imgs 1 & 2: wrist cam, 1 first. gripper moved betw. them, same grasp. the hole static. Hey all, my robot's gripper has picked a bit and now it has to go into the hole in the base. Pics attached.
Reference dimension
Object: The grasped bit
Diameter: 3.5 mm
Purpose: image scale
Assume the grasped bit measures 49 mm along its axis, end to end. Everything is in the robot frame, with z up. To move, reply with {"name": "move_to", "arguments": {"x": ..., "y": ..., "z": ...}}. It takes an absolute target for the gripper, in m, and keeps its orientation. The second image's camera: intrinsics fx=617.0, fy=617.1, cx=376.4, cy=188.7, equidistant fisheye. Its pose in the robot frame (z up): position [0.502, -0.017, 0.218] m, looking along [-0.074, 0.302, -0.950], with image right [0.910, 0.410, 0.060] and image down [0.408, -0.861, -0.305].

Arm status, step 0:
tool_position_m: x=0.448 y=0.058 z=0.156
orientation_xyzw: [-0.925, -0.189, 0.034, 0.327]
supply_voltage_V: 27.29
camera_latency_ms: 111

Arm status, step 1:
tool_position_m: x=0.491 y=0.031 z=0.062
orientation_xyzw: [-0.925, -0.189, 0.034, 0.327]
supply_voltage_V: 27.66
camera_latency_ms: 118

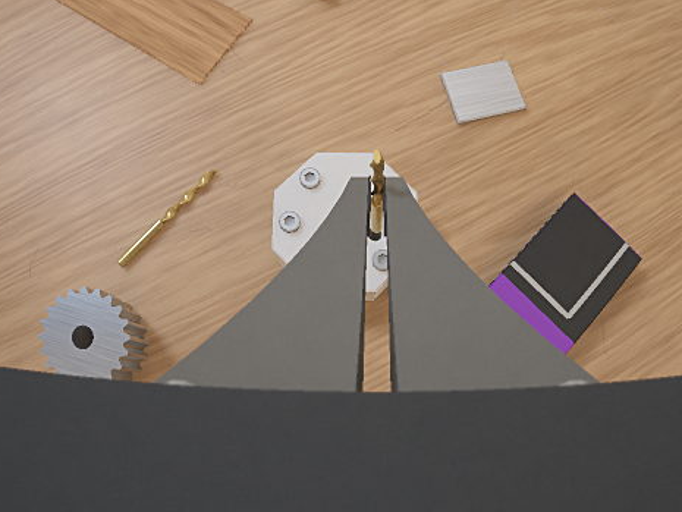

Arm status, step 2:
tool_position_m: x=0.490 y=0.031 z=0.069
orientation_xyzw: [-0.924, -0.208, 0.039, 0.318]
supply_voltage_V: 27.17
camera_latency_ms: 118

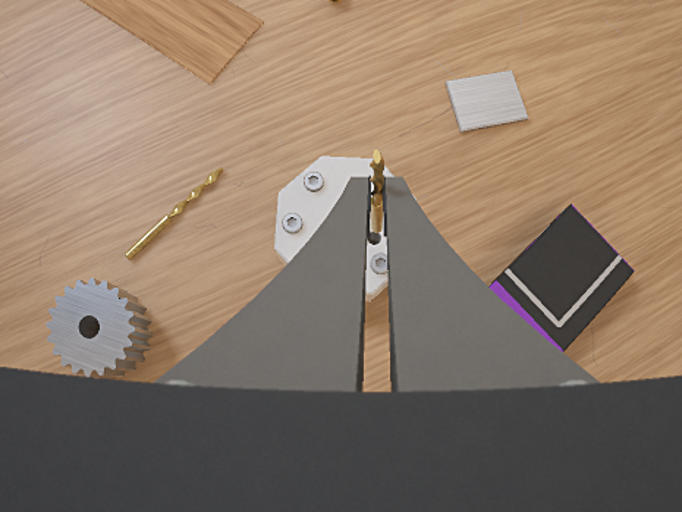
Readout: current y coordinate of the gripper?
0.031 m
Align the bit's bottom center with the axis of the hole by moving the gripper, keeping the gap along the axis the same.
{"name": "move_to", "arguments": {"x": 0.489, "y": 0.034, "z": 0.069}}
